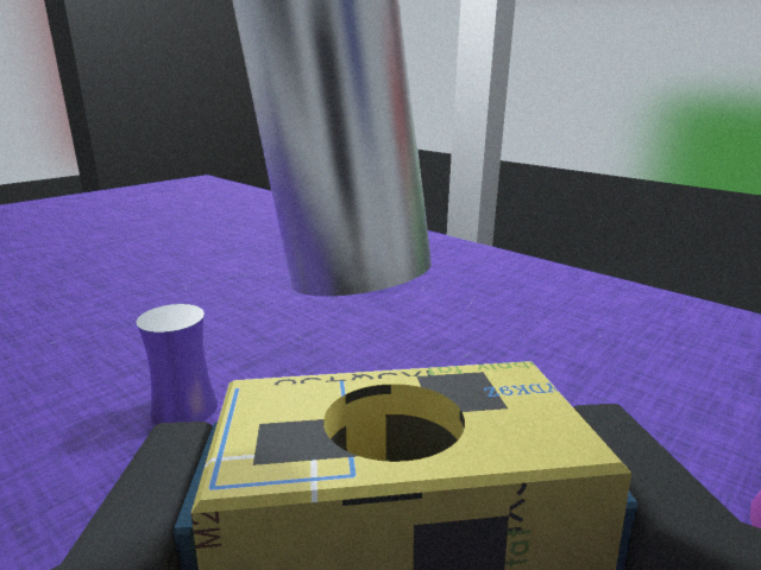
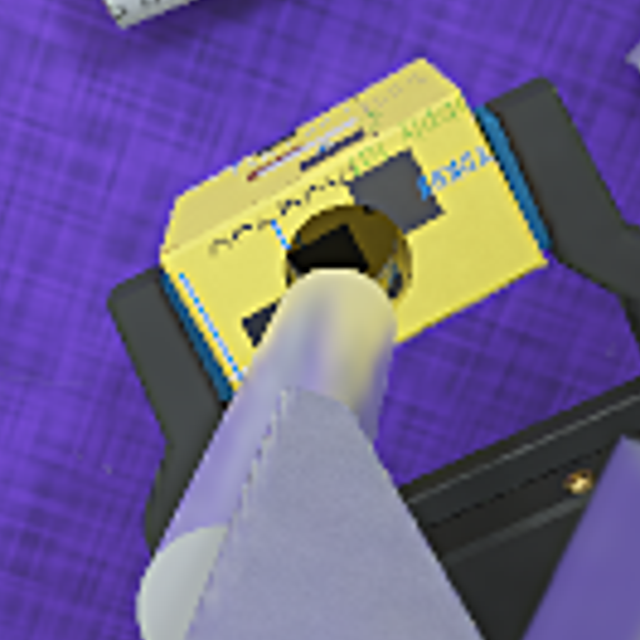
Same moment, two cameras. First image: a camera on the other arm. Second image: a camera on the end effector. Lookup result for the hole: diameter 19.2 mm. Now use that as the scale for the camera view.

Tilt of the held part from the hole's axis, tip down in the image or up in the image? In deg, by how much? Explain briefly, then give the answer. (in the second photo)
Tip at (335, 328)
20 mm back along its center line: (320, 370)
If it were straight, that would be at (342, 365)
The difference has a component of 5.5 px down in the image
At about 7.72 px/mm, that's 5.5 / 7.72 = 0.7 mm
Its tail end leans asin(0.7 / 20) = 2° that way, so its tip points up in the image
Answer: Up, 2 degrees

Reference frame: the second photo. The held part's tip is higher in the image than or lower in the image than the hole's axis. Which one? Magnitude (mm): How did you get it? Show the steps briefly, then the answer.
Tip at (335, 328), hole at (348, 268)
Gap along the axis ≈ 21.5 mm
Pushed straight in, it lands at (329, 293)
Its miss has a component of 25.8 px down in the image
Scale that way ≈ 6.63 px/mm
Offset = 25.8 / 6.63 = 3.9 mm
Answer: Lower, 3.9 mm

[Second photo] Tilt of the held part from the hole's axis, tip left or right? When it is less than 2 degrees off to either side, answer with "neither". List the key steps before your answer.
Tip at (335, 328)
20 mm back along its center line: (320, 370)
If it were straight, that would be at (342, 365)
The difference has a component of 21.8 px left
At about 7.93 px/mm, that's 21.8 / 7.93 = 2.7 mm
Its tail end leans asin(2.7 / 20) = 8° that way, so its tip points right
Answer: Right

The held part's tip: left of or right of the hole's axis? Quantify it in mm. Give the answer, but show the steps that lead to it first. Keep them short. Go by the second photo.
Tip at (335, 328), hole at (348, 268)
Gap along the axis ≈ 21.5 mm
Pushed straight in, it lands at (329, 293)
Its miss has a component of 18.4 px left
Scale that way ≈ 6.69 px/mm
Offset = 18.4 / 6.69 = 2.8 mm
Answer: Left, 2.8 mm
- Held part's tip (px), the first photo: (361, 272)
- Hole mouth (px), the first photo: (394, 417)
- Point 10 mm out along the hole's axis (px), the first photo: (394, 351)
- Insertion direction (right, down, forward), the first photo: [0.01, 0.95, 0.31]
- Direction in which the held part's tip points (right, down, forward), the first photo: [0.15, 0.95, 0.29]
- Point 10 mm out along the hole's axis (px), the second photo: (351, 282)
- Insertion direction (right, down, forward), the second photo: [0.02, -0.32, 0.95]
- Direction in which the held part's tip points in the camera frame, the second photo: [0.16, -0.35, 0.92]
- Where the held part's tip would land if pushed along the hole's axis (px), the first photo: (364, 428)
